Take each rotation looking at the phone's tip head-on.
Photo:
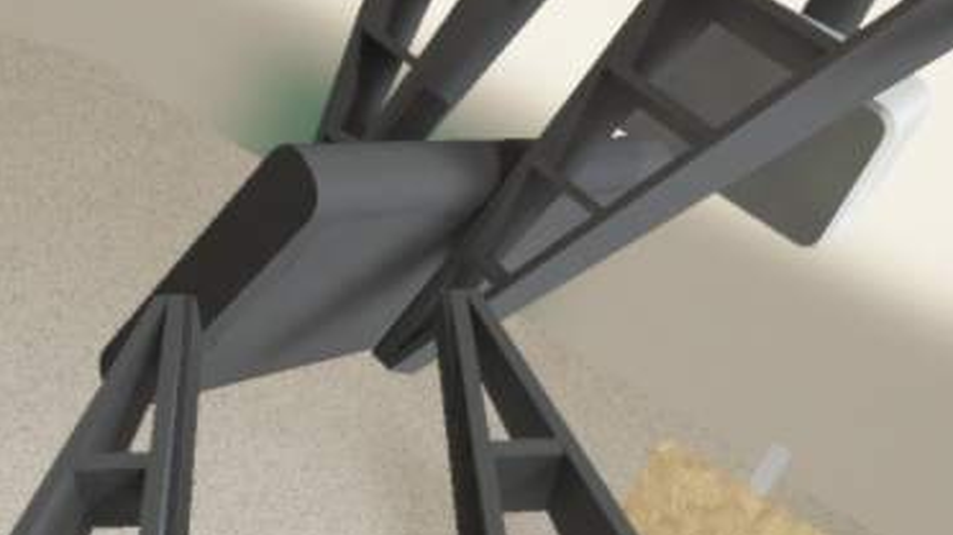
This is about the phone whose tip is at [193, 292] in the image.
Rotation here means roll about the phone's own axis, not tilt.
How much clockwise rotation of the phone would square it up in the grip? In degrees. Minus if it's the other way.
-19
